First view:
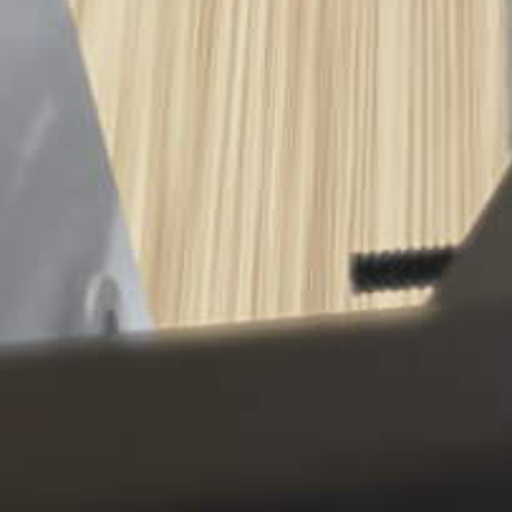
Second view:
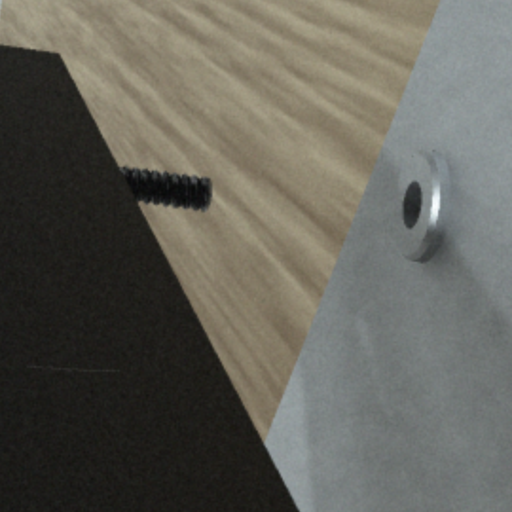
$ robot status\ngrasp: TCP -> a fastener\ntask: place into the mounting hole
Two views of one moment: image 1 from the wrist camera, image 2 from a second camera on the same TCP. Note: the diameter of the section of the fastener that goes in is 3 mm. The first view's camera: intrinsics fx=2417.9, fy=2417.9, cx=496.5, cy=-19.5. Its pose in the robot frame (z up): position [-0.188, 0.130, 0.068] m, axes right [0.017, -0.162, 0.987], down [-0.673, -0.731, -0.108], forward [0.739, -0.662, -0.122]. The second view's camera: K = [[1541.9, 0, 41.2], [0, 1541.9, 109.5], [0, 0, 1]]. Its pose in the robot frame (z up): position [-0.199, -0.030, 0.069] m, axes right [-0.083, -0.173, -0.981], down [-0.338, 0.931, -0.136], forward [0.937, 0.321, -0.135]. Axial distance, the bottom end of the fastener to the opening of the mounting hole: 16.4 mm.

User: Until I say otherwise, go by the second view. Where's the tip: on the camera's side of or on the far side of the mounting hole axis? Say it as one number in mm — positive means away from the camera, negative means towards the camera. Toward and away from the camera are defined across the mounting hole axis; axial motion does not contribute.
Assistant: 2
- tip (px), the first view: [351, 274]
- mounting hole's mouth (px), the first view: [112, 339]
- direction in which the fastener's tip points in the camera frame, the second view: [0.98, 0.14, 0.13]
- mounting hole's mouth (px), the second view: [412, 204]
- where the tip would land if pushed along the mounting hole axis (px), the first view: [106, 297]
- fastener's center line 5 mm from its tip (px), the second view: [148, 186]
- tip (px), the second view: [208, 194]
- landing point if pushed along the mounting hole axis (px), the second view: [399, 220]
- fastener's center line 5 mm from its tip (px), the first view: [427, 267]
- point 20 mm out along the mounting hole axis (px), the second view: [173, 172]

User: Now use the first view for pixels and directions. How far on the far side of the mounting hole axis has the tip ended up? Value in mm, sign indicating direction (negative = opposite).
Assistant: 0

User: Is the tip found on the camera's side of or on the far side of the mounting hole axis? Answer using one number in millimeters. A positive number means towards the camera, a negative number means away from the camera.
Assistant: 0
